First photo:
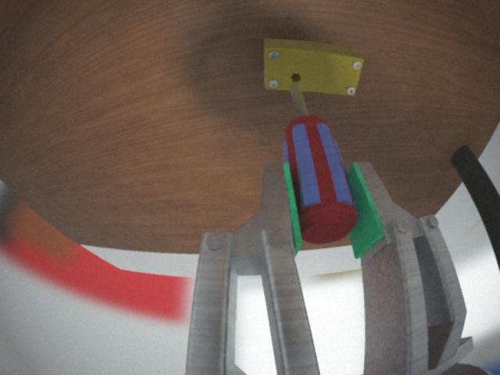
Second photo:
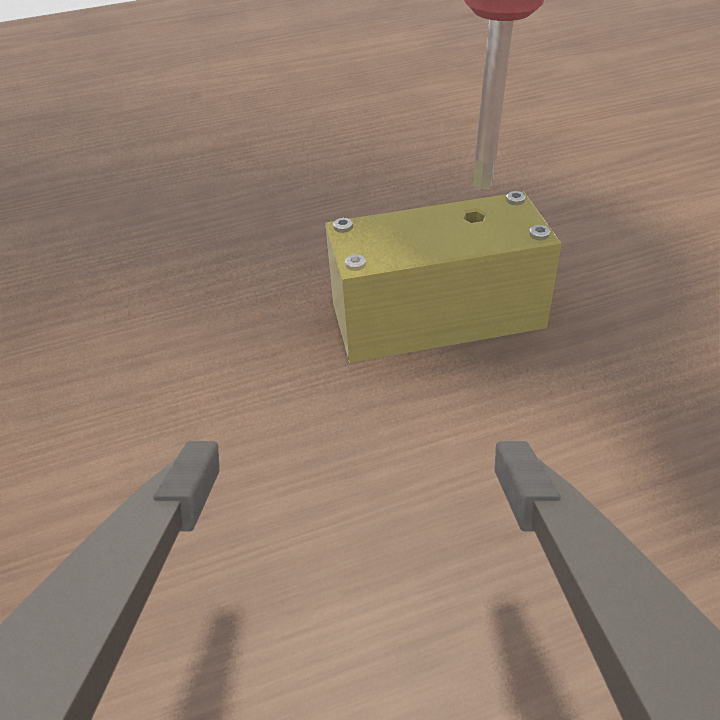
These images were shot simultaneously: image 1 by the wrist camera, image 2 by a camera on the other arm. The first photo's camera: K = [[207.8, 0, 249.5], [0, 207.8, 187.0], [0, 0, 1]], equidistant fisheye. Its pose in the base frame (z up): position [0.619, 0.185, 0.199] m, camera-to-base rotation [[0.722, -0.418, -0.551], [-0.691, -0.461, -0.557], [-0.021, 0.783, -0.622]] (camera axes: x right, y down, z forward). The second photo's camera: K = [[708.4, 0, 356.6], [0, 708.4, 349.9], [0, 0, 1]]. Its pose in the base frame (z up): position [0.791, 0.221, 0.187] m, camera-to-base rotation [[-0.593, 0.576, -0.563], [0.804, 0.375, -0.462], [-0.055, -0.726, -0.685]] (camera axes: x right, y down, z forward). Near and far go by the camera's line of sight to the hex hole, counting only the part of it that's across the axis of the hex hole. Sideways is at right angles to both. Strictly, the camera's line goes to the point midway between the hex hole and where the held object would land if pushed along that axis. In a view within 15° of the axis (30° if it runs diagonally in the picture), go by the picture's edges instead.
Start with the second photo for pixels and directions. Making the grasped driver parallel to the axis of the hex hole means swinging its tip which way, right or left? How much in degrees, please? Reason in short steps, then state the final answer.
Tip at (482, 185)
50 mm back along its center line: (500, 31)
If it were straight, that would be at (494, 31)
The difference has a component of 6.0 px right
At about 3.51 px/mm, that's 6.0 / 3.51 = 1.7 mm
Its tail end leans asin(1.7 / 50) = 2° that way, so its tip points left
Answer: Right, 2 degrees
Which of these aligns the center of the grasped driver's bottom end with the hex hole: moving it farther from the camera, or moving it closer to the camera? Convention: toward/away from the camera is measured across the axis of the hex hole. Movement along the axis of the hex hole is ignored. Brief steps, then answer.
The second photo: tip at (482, 185), hex hole at (474, 215)
The first photo: tip at (294, 85), hex hole at (296, 78)
Let g be the gap along the axis, d the offset away from the second photo's camera, and s the offset to the right in the second photo
s ≈ 2.0 mm
In the second photo it looks 10.1 mm out along the axis: 0.84 g + 0.54 d = 10.1
In the first photo it looks -3.5 mm across the axis (right is positive): -0.74 d - 0.67 s = -3.5
Solving: g = 10.1 mm, d = 2.9 mm
Answer: Closer
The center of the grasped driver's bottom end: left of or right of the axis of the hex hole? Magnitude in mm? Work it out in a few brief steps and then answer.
Tip at (482, 185), hex hole at (474, 215)
Gap along the axis ≈ 10.2 mm
Pushed straight in, it lands at (480, 211)
Its miss has a component of 6.0 px right
Scale that way ≈ 2.93 px/mm
Offset = 6.0 / 2.93 = 2.0 mm
Answer: Right, 2.0 mm
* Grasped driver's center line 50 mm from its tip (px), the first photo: (305, 124)
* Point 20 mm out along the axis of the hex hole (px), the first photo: (301, 89)
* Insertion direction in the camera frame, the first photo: [0.02, -0.78, 0.62]
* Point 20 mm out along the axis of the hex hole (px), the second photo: (477, 162)
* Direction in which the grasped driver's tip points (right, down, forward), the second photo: [0.02, 0.73, 0.68]
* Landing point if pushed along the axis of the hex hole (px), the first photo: (292, 80)
